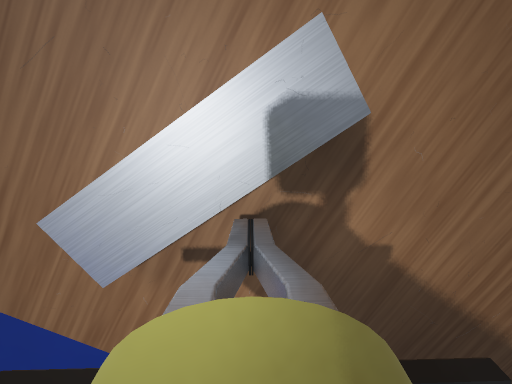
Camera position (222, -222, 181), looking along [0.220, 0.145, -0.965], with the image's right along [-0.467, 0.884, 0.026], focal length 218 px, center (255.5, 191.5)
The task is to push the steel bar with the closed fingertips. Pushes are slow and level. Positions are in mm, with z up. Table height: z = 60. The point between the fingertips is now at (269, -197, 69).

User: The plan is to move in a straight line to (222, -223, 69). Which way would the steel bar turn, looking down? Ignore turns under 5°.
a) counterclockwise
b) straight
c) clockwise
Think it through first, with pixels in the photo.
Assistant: The push goes from (250, 231) to (248, 131).
In the photo, it goes mostly up.
The center of mass is at (201, 166).
The push's line passes right of the center of mass.
Pushing up, right of the center of mass, turns it counterclockwise.
Answer: a

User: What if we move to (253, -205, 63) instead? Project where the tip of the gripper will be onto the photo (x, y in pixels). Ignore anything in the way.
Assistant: (250, 197)
